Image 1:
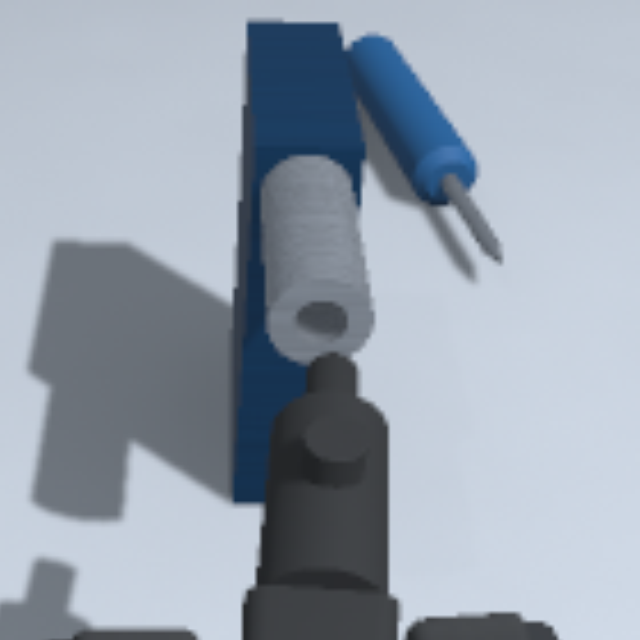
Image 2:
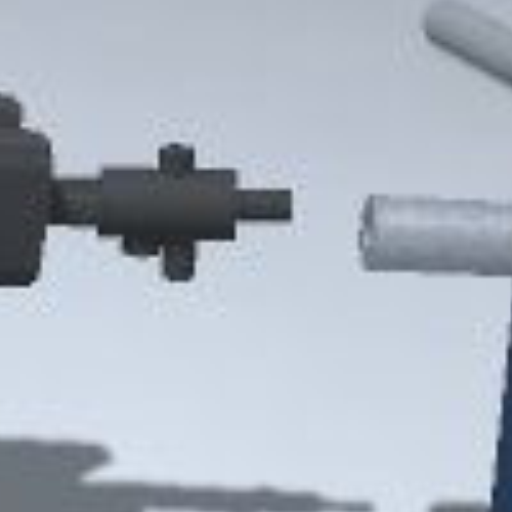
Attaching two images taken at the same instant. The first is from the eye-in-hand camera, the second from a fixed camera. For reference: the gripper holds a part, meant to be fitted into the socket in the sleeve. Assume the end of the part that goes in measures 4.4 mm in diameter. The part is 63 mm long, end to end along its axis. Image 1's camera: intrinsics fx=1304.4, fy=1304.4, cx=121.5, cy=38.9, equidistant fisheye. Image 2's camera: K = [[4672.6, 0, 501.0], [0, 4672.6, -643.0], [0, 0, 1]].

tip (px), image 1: (332, 371)
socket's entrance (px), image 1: (321, 322)
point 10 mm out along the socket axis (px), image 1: (328, 392)
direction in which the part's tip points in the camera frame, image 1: [0.15, -0.45, 0.88]
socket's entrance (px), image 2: (367, 232)
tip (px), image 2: (291, 206)
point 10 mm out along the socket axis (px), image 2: (294, 228)
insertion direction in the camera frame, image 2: [0.97, 0.09, 0.24]
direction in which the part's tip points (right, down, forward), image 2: [0.99, 0.05, 0.14]
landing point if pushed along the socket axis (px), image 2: (370, 210)
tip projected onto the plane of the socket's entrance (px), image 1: (324, 296)
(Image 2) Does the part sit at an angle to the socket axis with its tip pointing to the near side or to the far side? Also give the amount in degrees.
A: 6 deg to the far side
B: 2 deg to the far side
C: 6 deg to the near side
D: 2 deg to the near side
C
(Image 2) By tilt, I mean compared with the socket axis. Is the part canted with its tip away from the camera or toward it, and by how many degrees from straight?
Tip toward the camera, 6°
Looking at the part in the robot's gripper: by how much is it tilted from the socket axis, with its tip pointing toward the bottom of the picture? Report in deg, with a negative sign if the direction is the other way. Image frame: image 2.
-1
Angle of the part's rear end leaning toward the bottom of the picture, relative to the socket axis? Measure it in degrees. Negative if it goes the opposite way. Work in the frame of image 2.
1
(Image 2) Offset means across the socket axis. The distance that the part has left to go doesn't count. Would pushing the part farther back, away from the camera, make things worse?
No
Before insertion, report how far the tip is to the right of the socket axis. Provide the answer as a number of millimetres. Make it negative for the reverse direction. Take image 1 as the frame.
0.5
